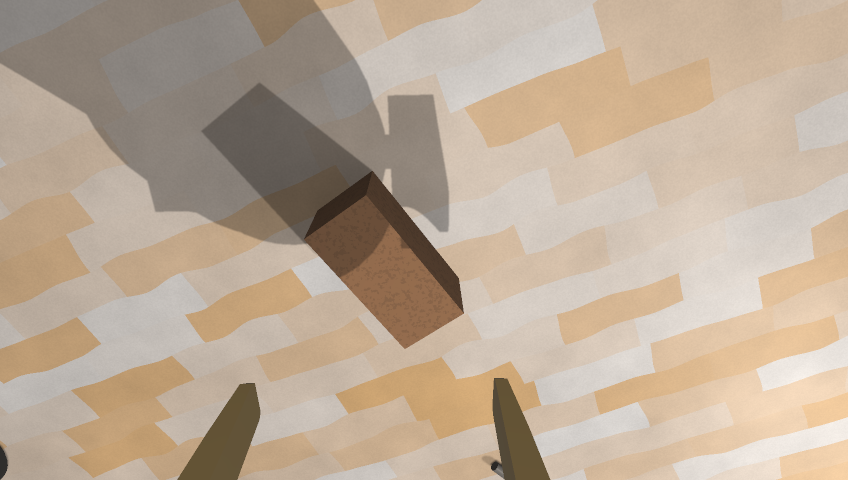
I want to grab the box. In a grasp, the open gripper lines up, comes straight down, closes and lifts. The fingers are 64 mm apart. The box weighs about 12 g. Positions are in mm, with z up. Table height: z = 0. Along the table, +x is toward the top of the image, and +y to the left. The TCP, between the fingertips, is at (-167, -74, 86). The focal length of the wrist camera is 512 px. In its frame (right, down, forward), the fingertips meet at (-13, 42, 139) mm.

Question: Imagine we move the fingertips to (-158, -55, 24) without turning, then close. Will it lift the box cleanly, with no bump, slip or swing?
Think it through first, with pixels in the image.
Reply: Open fingertips: (251, 264) and (423, 260)
Their height above the table: 24 mm
Way in: a finger hits the box at (423, 263).
Answer: No.

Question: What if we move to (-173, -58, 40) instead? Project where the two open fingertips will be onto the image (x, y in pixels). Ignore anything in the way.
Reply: (251, 323) and (430, 319)

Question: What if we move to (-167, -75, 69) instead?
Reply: (278, 359) and (491, 354)

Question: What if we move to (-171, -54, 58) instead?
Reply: (222, 349) and (419, 345)
